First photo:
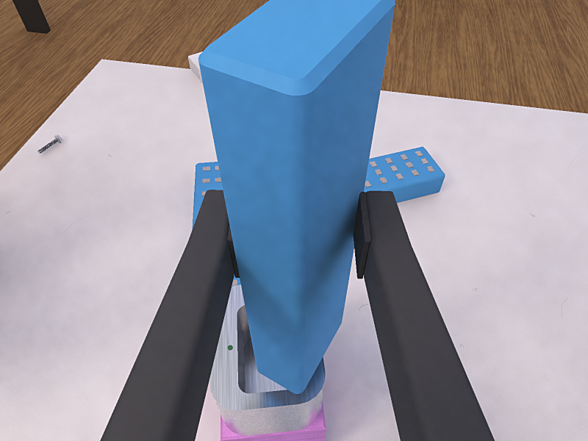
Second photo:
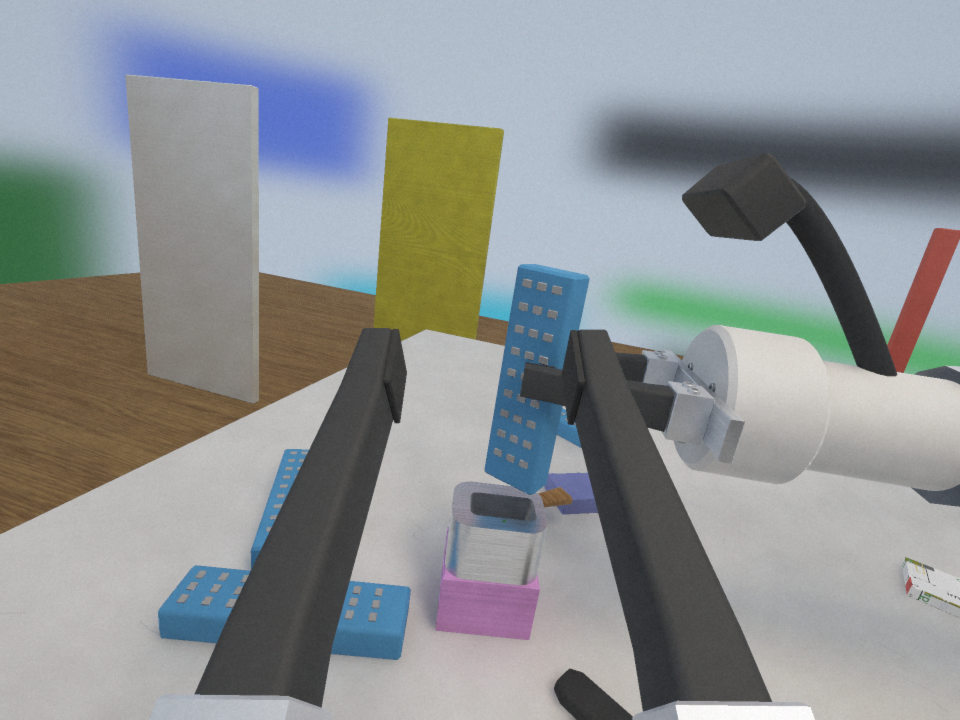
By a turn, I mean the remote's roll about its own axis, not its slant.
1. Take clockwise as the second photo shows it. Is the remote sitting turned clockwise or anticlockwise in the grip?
clockwise

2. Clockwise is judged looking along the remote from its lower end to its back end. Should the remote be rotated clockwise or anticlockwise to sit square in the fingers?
clockwise

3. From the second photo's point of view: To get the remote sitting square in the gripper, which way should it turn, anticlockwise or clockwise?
anticlockwise
